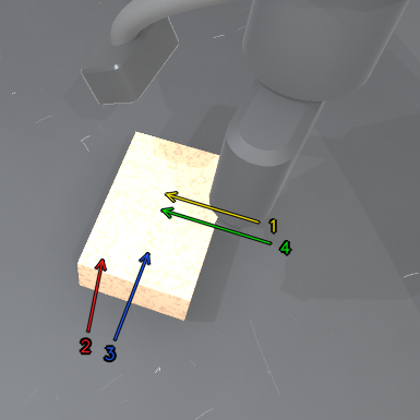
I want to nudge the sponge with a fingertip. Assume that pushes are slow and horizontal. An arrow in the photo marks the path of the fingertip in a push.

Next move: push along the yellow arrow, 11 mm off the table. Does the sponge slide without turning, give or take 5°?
No.
